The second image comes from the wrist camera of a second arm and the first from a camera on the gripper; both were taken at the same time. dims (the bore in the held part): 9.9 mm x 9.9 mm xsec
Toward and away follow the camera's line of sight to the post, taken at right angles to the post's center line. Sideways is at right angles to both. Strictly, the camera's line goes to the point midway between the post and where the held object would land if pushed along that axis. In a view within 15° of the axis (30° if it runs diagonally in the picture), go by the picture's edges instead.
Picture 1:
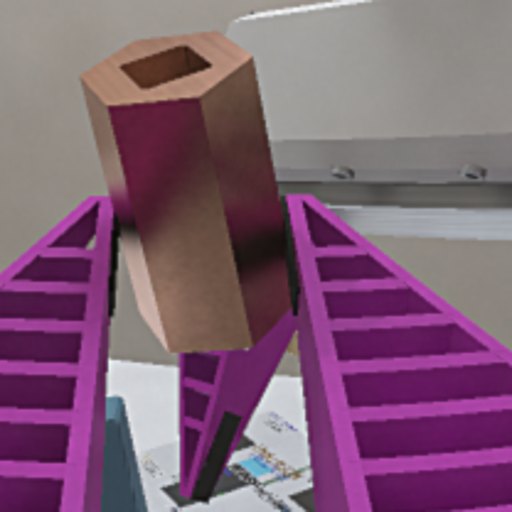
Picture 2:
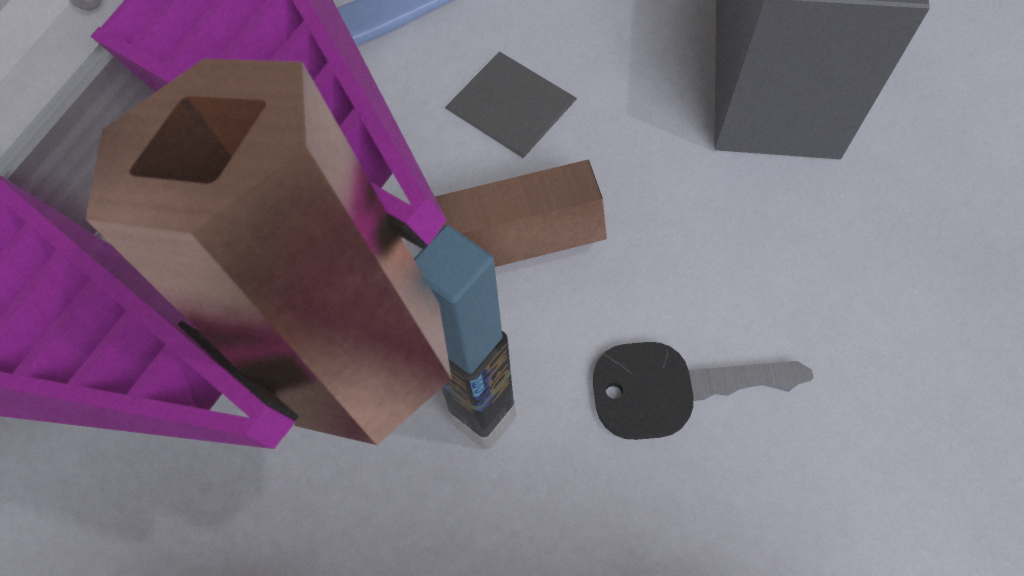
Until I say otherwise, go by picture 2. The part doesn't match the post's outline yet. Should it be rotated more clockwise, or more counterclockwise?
It should be rotated more clockwise.

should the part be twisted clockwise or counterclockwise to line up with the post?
clockwise

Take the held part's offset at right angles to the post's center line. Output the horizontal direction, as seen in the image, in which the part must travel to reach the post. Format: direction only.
right

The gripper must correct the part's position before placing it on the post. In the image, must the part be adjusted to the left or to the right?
To the right

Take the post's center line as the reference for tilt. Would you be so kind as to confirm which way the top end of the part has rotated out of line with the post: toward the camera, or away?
Away

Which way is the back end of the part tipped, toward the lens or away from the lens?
Away from the lens

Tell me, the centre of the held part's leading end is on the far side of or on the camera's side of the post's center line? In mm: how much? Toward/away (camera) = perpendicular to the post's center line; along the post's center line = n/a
Camera's side, 16 mm

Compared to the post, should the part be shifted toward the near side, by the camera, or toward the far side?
Toward the far side, 16 mm.
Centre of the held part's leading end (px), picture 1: (218, 309)
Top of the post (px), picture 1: (87, 410)
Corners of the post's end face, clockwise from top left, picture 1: (62, 401), (118, 395), (114, 418), (54, 425)
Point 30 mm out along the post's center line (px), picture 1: (46, 216)
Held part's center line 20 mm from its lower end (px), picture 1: (193, 195)
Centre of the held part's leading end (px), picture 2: (370, 364)
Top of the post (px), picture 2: (449, 261)
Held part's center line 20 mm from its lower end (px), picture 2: (298, 270)
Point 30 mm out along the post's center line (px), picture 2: (424, 143)
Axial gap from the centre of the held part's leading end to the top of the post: 11 mm
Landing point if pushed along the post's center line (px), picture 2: (384, 391)
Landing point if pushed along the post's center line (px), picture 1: (231, 376)
